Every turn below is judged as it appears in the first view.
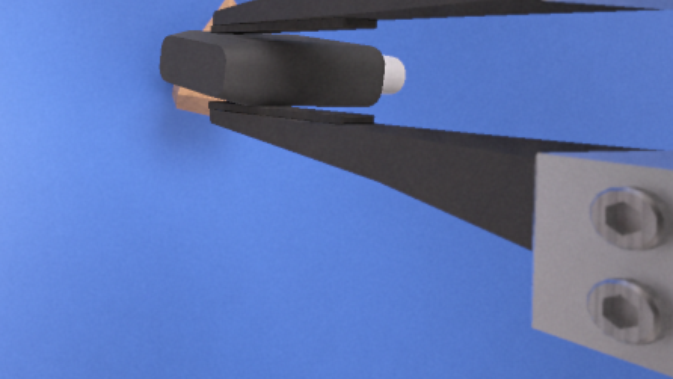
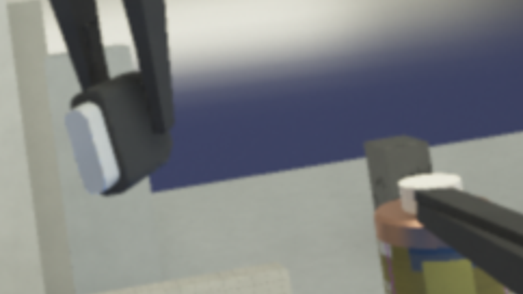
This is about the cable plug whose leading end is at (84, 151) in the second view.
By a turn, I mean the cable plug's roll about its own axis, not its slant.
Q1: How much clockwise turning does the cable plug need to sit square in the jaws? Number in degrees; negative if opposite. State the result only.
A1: -7.5

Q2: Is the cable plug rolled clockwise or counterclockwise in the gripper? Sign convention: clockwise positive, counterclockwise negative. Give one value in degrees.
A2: 7.5
